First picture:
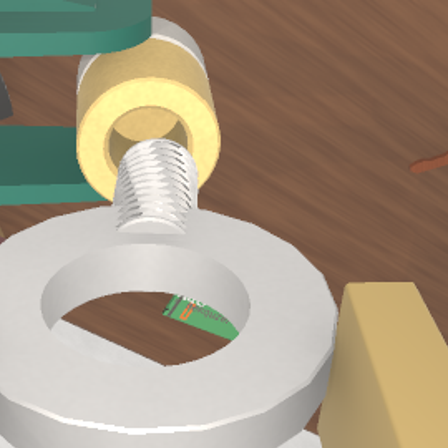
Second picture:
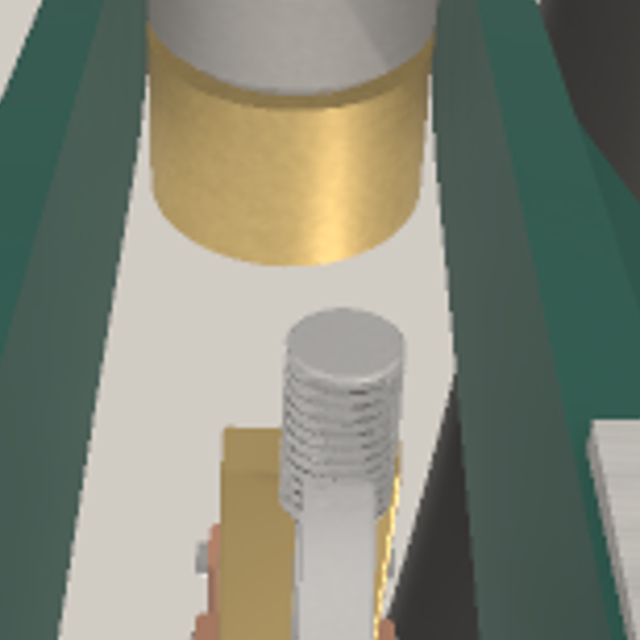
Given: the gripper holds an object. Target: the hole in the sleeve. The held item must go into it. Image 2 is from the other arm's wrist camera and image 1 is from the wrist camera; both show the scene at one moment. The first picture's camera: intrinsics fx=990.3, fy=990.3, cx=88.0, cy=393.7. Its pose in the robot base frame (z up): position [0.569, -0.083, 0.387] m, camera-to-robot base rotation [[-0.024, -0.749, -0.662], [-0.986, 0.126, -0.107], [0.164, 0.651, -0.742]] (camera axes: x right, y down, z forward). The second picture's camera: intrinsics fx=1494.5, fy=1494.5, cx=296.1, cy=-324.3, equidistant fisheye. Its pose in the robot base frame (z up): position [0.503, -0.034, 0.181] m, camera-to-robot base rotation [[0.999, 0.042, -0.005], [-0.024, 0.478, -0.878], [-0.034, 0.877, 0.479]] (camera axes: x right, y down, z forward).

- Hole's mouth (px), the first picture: (148, 148)
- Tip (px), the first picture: (157, 173)
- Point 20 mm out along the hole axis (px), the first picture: (156, 224)
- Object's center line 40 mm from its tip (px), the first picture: (138, 387)
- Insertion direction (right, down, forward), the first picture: [0.00, -0.66, 0.75]
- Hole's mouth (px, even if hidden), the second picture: (285, 182)
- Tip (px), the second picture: (346, 341)
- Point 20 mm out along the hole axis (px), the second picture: (279, 366)
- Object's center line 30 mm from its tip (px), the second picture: (329, 581)
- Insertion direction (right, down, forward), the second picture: [0.03, -0.94, -0.33]
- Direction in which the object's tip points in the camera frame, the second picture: [0.03, -0.97, -0.24]
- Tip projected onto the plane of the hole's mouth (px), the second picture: (357, 182)
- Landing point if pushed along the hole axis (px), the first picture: (150, 111)
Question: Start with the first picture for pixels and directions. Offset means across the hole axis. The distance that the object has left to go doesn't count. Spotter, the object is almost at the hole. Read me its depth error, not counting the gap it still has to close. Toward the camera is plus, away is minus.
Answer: +5.3 mm
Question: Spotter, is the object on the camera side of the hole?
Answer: Yes
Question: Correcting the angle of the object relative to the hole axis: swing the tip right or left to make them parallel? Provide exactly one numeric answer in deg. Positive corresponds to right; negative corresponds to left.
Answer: -6
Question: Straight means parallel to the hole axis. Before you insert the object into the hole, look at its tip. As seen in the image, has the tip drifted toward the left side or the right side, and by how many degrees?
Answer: The right side, 6 degrees
